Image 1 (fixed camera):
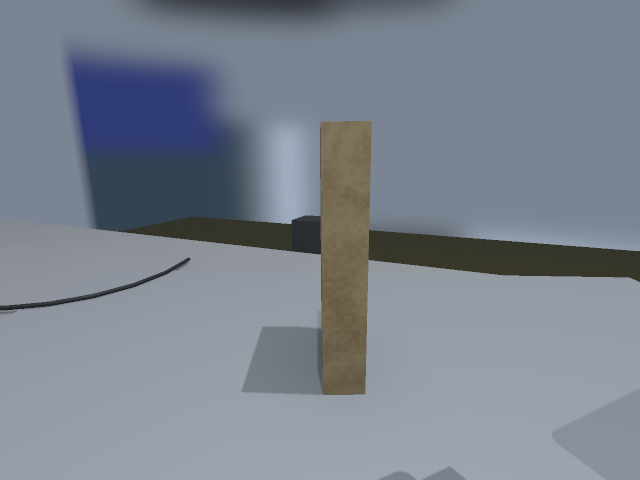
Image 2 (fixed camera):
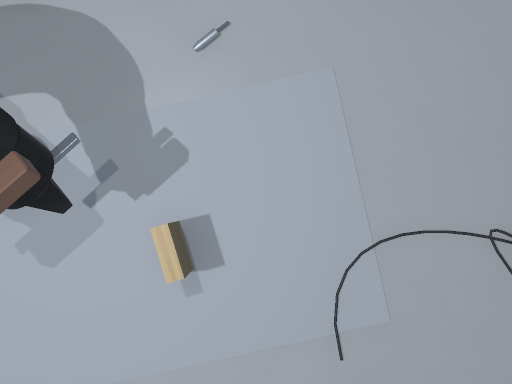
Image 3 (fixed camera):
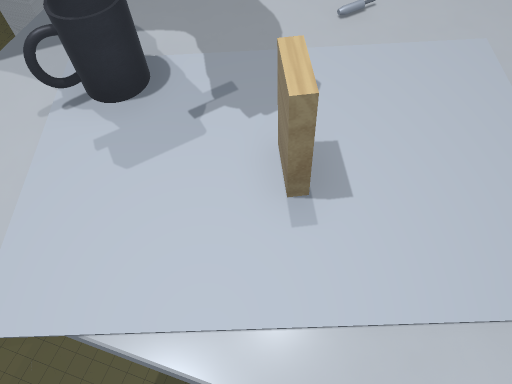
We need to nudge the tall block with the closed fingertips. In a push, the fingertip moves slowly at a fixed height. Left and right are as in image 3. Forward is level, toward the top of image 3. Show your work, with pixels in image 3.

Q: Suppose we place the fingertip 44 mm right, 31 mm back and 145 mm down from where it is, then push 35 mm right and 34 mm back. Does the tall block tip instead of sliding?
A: Center of mass: (294, 123)
Path: (252, 131) to (293, 159)
The push is 13 mm up, and the edge of the base is 11 mm past the center of mass.
Tipping takes table friction over about 0.8, and most tables have less.
Answer: No.
